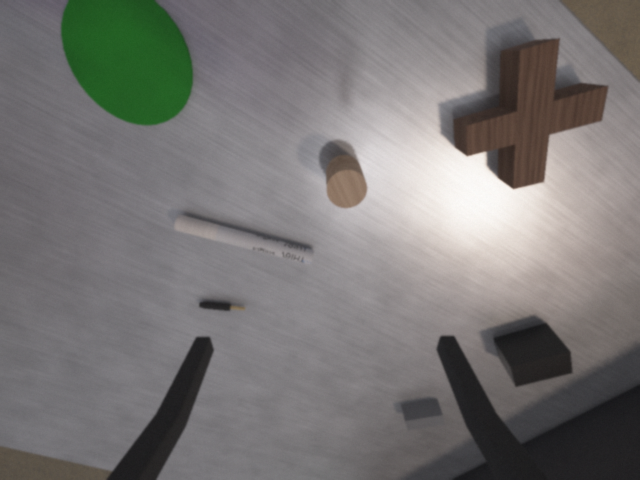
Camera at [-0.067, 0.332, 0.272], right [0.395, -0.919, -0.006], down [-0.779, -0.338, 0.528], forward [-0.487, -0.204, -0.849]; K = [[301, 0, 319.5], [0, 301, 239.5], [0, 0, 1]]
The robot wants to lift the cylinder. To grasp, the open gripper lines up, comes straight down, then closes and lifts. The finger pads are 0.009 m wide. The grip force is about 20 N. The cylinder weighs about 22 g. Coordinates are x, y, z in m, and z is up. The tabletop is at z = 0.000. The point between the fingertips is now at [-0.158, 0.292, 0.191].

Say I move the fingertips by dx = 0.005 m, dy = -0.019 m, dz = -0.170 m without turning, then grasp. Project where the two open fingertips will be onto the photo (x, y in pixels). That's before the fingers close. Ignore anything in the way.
[294, 189] and [396, 188]

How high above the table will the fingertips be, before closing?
0.021 m

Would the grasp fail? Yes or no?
No

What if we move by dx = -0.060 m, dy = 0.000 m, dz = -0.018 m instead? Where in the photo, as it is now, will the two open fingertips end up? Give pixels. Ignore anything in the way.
[198, 384] and [362, 384]

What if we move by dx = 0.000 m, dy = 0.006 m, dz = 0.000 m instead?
[197, 339] and [425, 339]

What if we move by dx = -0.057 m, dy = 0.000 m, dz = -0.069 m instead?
[225, 312] and [356, 311]

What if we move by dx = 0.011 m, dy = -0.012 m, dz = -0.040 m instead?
[265, 273] and [445, 272]

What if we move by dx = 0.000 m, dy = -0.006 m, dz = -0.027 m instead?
[241, 302] and [430, 301]

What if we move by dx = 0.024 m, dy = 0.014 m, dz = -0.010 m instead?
[196, 274] and [434, 273]

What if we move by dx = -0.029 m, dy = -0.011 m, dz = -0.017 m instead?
[231, 358] and [411, 357]

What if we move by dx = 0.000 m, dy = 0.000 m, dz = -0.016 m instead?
[223, 315] and [426, 314]
